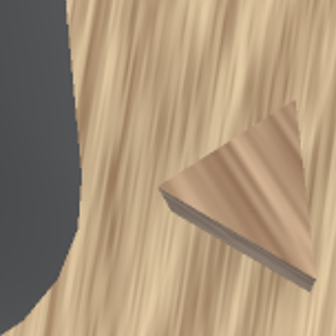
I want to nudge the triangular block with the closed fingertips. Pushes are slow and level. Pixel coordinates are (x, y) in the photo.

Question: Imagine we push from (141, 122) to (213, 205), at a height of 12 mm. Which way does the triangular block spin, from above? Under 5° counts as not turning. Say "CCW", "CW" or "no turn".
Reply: CCW
